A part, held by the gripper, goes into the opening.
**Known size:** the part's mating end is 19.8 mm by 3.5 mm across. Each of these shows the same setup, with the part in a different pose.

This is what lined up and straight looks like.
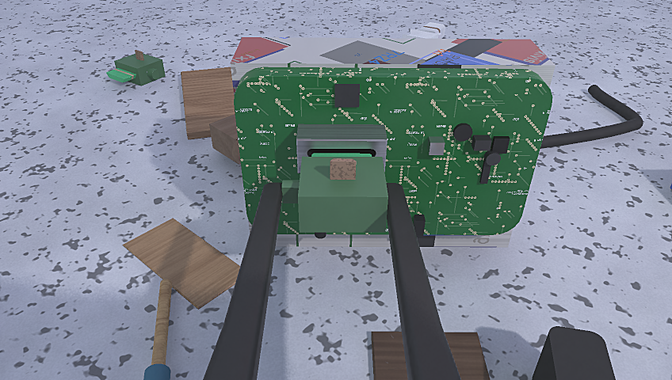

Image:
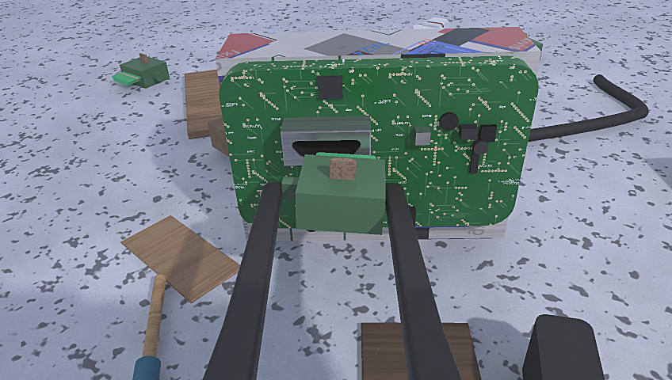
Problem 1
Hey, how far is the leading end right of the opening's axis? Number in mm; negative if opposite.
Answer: 6.6
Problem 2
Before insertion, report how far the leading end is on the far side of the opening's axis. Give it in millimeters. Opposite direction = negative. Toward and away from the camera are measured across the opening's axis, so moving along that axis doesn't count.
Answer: 2.0
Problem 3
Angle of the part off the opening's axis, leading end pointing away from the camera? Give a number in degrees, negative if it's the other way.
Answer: 0.4
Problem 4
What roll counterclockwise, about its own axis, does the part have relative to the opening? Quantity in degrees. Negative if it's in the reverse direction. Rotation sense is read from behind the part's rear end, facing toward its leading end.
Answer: -3.5
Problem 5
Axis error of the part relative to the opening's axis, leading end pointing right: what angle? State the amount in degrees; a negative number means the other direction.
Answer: 3.2
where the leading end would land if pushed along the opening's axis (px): [346, 155]

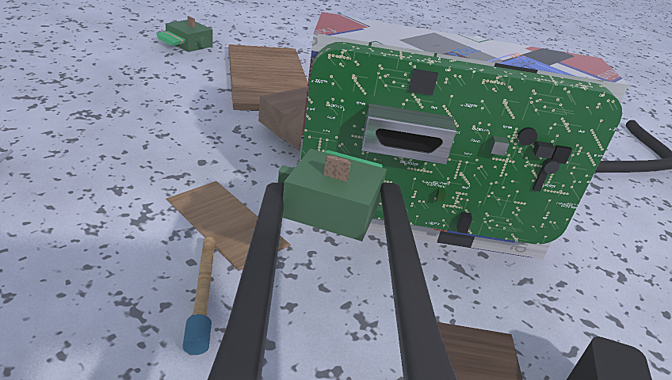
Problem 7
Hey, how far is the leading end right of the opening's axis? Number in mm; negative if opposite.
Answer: -18.0
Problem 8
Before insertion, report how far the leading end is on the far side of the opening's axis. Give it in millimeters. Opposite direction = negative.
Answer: 3.6
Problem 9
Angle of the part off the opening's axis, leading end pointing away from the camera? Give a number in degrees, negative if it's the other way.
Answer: 2.8
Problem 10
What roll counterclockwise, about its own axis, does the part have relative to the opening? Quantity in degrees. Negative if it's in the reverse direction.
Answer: 0.9
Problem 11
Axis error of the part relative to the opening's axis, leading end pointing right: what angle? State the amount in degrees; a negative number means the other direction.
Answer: 12.9
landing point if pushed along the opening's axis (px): [354, 150]

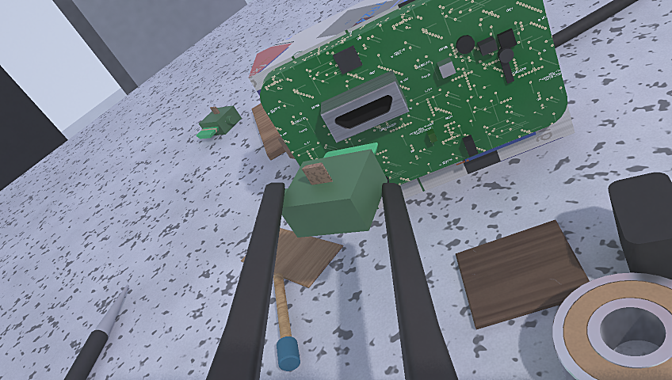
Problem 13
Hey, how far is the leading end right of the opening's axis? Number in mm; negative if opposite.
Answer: -4.9
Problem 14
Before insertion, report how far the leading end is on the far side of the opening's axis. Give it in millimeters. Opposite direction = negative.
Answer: 0.8
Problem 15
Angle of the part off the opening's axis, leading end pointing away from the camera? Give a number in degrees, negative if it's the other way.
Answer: -8.6
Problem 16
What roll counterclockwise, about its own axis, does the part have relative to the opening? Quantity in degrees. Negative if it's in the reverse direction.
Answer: -0.7
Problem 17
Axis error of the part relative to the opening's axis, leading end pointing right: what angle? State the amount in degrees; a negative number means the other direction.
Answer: 19.3
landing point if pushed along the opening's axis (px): [351, 116]

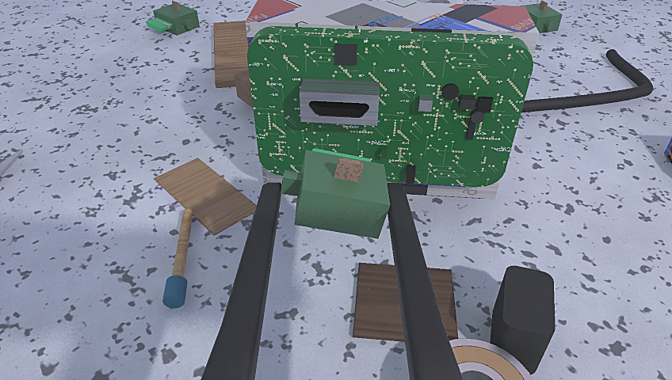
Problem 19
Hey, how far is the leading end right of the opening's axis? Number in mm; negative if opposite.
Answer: 3.1
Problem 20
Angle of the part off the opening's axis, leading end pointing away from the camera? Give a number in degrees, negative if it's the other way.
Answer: 5.8
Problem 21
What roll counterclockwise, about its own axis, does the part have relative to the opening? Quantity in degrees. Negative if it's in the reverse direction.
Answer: -12.1
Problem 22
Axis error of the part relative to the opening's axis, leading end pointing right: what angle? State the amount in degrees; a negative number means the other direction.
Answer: -4.5
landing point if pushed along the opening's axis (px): [347, 110]

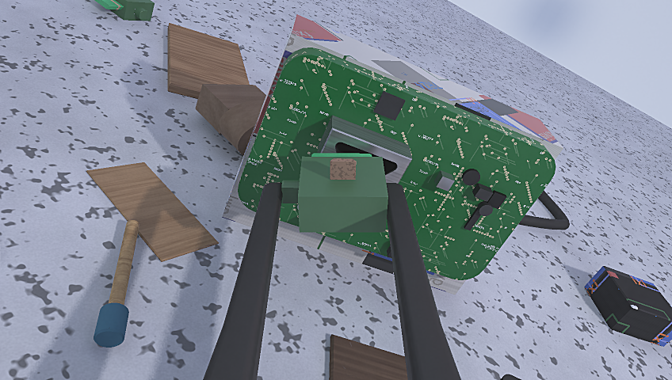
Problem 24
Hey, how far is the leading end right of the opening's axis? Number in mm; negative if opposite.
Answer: -7.7
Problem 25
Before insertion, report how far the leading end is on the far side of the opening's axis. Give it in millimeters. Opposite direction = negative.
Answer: -3.0
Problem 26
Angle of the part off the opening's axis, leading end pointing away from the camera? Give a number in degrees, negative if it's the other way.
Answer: -3.0
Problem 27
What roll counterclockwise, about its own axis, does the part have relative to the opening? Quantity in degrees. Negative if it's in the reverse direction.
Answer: 22.7
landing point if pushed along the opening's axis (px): [341, 153]

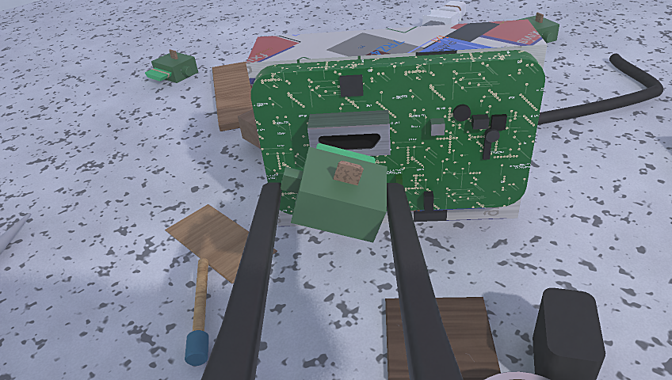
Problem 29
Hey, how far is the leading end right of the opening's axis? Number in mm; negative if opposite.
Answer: -1.3
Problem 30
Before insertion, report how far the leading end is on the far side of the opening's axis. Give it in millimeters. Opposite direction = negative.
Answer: -6.5
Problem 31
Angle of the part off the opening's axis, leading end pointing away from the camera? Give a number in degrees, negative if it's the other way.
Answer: -2.4
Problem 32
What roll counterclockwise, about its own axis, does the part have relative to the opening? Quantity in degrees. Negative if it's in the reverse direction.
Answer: -18.9
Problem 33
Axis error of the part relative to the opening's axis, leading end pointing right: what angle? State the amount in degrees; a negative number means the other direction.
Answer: 2.5
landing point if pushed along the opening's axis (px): [346, 126]

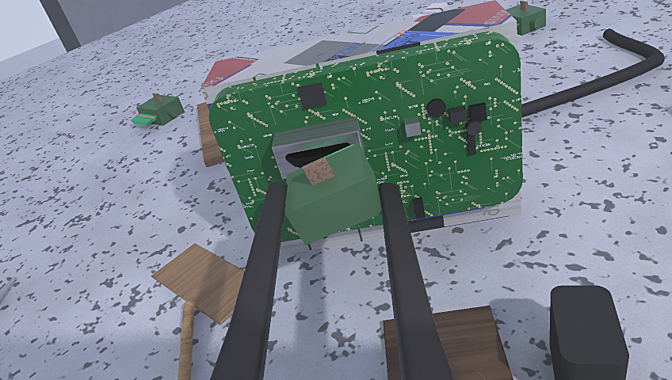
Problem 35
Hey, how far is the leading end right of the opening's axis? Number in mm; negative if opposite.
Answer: 3.6
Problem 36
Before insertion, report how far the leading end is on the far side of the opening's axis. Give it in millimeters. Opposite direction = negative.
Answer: -1.0
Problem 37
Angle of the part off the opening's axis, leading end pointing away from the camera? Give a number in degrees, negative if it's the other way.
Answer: 1.8
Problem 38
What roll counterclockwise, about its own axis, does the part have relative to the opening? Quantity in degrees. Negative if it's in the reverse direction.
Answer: 12.8
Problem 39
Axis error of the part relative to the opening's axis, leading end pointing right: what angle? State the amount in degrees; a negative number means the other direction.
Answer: -3.1
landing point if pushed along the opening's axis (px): [329, 154]
